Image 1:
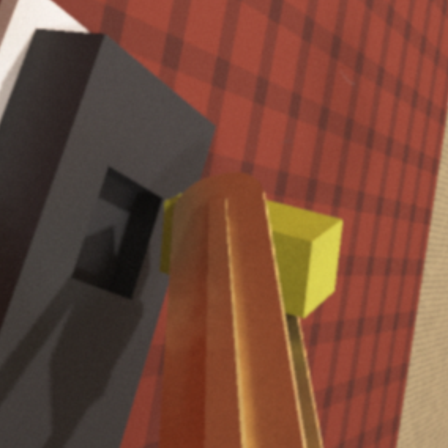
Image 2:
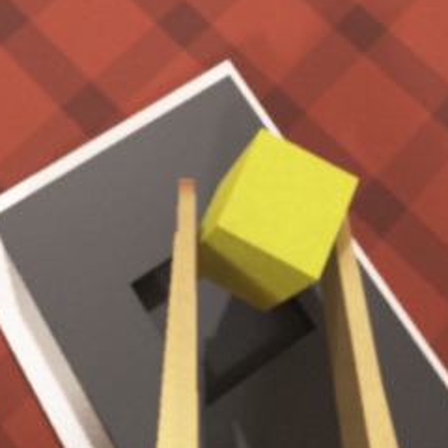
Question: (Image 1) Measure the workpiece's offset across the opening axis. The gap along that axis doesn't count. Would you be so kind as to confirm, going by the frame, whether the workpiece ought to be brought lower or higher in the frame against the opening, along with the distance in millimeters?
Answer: Lower, 4 mm
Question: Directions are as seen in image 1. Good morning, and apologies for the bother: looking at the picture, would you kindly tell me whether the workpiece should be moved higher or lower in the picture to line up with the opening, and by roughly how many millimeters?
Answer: Lower, by 4 mm
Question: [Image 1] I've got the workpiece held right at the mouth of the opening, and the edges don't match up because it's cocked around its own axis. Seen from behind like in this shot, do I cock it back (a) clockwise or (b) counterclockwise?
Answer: a
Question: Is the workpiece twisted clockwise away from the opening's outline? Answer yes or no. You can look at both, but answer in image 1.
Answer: No
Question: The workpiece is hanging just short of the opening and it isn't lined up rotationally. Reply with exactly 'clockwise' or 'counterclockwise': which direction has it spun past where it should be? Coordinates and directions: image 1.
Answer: counterclockwise
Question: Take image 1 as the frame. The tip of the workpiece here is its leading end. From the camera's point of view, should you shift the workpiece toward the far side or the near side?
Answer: The near side
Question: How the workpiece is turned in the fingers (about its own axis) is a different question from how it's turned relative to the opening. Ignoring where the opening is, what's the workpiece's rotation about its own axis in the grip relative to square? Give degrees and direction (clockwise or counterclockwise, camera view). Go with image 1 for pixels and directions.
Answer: 26° clockwise
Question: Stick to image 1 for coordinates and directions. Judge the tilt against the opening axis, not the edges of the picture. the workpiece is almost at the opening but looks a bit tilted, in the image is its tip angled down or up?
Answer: its tip is angled up.
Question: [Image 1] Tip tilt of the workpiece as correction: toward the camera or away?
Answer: As correction, the tip should be tilted 3° away from the camera.
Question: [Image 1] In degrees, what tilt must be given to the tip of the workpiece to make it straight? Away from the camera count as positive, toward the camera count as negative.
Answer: +3°
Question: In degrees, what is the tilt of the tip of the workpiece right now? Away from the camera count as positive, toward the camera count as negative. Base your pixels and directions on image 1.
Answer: -3°
